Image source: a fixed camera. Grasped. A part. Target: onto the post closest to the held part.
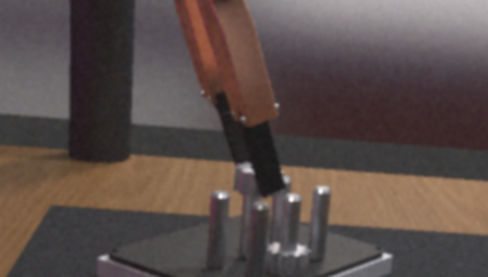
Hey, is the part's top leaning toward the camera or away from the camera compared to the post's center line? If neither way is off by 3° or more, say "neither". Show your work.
If it were straight, the part would be seen about 75° from end-on
It's seen about 75° from end-on
Its top leans 75 - 75 = 0°
=> neither
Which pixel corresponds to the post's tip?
(261,203)
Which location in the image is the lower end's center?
(256,191)
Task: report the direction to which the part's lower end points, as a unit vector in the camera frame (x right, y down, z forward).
[-0.13, 0.95, 0.29]
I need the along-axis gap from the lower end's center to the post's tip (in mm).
7.6 mm
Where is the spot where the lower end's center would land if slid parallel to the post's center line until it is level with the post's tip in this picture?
(255,204)
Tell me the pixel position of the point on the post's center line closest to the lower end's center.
(262,191)
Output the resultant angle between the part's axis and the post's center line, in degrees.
3°
